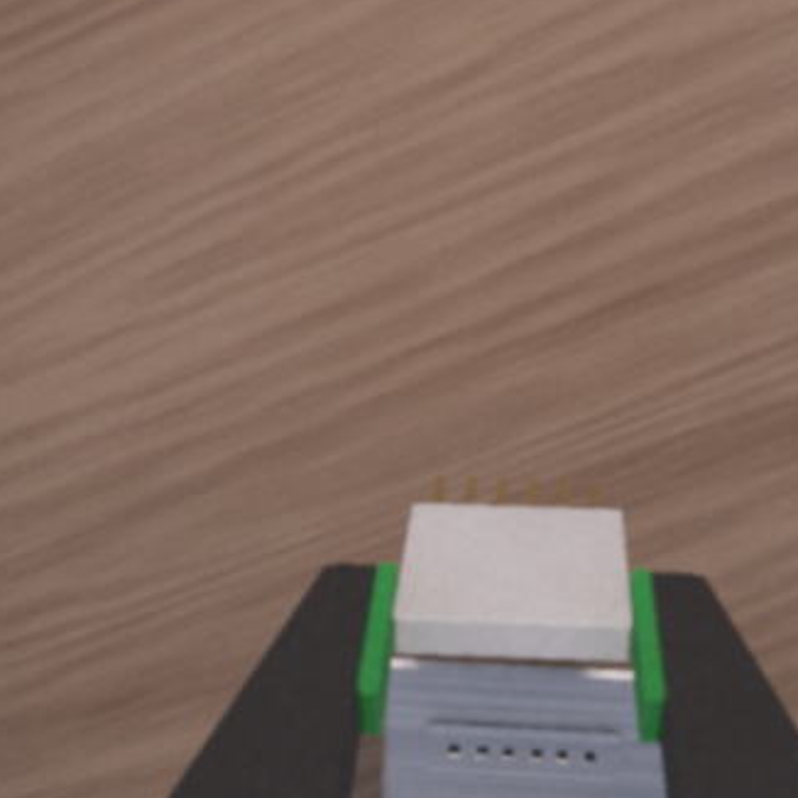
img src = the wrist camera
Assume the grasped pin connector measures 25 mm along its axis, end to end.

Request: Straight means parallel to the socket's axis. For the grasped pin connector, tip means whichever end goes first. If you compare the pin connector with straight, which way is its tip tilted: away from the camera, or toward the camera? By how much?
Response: Toward the camera, 9 degrees
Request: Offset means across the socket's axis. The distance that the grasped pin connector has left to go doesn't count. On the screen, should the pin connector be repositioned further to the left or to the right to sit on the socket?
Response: It should be repositioned further to the right.
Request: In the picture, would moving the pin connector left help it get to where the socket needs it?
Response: No
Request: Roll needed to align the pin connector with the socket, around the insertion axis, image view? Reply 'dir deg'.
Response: cw 2
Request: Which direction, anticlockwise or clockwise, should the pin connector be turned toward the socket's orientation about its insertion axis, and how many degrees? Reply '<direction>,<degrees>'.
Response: clockwise,2
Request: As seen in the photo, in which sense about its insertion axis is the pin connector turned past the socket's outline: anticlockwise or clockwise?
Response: anticlockwise
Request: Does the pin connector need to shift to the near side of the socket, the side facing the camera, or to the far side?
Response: far
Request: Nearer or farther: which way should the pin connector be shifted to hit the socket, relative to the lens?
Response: Farther
